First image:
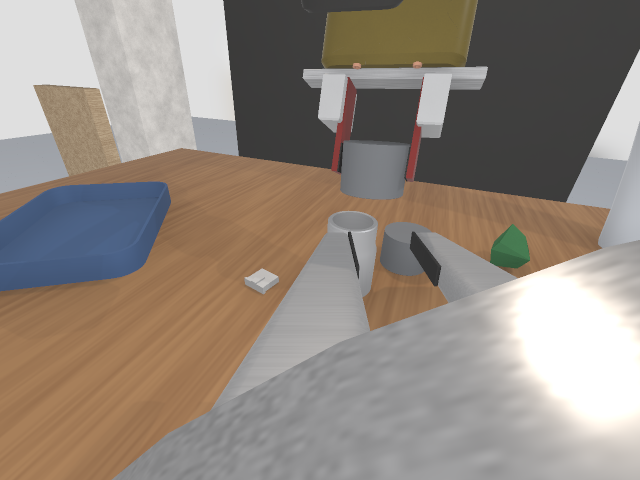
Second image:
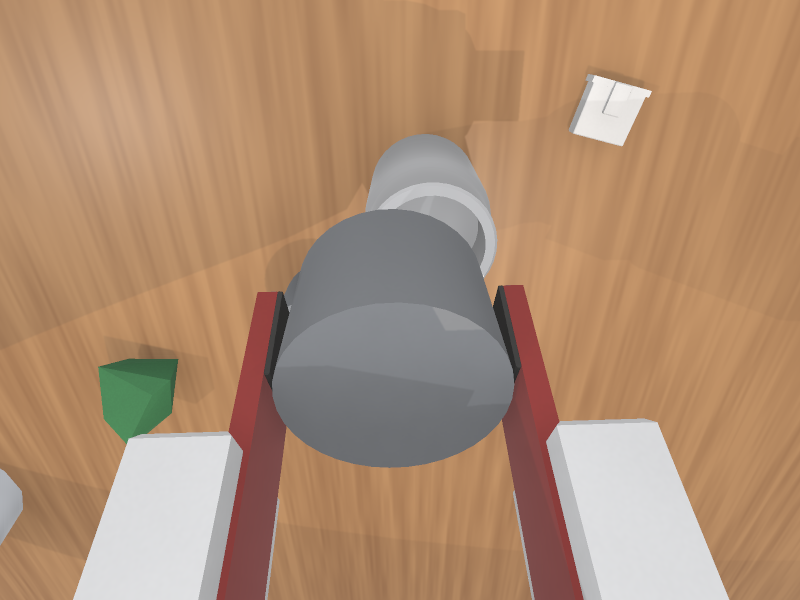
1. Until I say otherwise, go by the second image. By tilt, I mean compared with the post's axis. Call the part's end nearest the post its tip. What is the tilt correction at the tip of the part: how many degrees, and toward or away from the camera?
7° away from the camera
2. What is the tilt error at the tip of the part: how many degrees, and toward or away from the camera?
7° toward the camera
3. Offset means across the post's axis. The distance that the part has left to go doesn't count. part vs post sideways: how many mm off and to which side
9.9 mm, left
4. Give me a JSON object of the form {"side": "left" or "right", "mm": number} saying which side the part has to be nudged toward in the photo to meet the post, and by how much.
{"side": "right", "mm": 9.9}
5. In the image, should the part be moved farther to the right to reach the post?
Yes
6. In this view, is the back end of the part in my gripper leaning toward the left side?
No
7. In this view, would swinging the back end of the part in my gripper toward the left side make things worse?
No
